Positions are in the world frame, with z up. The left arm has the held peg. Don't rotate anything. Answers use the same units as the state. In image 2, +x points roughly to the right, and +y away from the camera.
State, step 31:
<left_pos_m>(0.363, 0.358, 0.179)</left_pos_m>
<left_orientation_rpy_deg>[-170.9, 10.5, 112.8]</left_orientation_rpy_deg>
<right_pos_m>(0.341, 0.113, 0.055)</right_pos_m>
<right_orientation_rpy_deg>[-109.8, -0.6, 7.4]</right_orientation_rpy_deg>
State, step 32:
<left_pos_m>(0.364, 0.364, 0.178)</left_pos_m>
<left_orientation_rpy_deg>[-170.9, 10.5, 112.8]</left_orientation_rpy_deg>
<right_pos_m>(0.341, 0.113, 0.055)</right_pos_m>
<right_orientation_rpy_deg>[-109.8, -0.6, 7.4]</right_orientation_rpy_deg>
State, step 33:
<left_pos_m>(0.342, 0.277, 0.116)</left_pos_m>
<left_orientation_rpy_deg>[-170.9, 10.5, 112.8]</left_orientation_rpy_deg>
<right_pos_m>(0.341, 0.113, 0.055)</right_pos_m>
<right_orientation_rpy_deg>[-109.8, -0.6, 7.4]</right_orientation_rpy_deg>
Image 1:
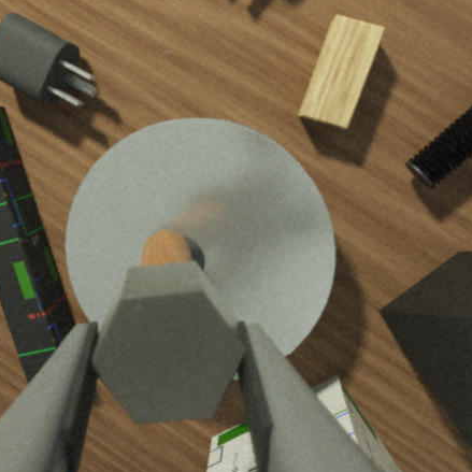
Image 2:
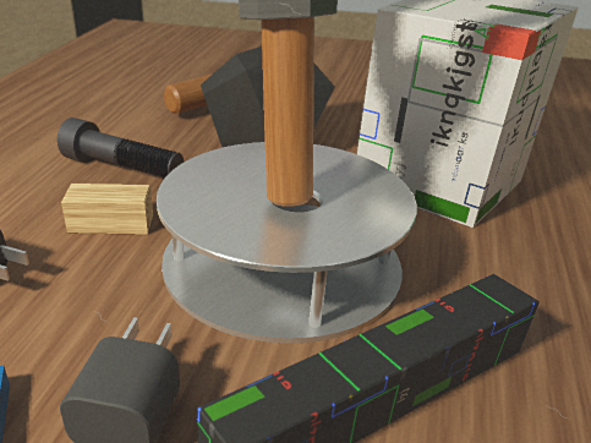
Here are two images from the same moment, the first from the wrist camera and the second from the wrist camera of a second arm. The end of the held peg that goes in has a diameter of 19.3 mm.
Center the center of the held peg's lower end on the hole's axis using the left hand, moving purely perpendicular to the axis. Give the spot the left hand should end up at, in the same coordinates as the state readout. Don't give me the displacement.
(0.345, 0.283, 0.116)

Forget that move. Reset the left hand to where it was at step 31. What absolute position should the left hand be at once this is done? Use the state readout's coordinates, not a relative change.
(0.363, 0.358, 0.179)
